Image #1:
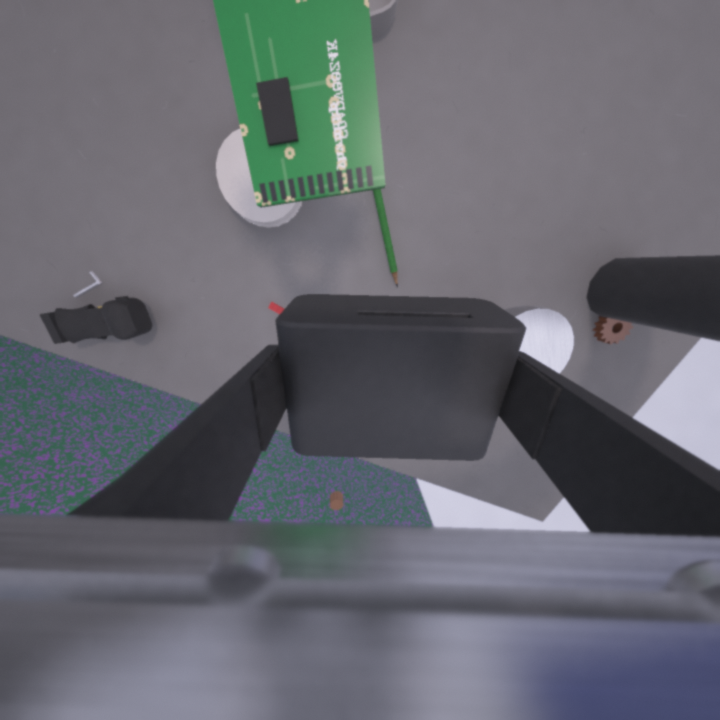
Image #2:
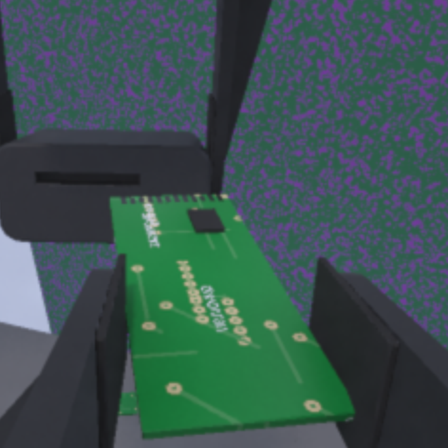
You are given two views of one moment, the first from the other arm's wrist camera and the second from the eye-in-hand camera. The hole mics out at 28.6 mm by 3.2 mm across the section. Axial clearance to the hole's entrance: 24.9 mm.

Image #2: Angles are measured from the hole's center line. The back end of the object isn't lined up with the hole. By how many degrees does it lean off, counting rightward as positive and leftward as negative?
+9°

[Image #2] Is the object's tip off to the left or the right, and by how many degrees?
The left, 9°

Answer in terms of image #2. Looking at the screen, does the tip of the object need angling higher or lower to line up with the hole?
Lower

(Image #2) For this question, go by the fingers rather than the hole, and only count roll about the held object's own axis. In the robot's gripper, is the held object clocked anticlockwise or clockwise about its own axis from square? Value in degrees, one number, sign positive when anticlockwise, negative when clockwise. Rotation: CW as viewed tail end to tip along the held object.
-1
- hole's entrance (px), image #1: (414, 314)
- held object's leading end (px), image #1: (320, 197)
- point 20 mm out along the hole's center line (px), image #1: (424, 225)
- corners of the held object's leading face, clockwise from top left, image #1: (257, 206), (385, 186), (385, 188), (259, 208)
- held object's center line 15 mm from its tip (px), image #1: (307, 110)
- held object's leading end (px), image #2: (168, 198)
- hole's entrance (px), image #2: (87, 179)
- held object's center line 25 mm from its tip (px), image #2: (188, 251)
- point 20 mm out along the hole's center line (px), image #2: (75, 194)
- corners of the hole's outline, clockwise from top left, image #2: (35, 172), (139, 174), (139, 186), (36, 184)
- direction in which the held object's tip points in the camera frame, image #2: [-0.14, -0.54, 0.83]
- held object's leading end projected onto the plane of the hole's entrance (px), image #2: (168, 178)
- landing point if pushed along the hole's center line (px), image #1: (325, 312)

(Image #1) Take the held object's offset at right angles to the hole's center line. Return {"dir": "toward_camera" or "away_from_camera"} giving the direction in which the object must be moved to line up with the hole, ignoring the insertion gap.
{"dir": "away_from_camera"}

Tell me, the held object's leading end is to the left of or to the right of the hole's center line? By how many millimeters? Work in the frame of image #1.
22.4 mm left

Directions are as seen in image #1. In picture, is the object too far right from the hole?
No
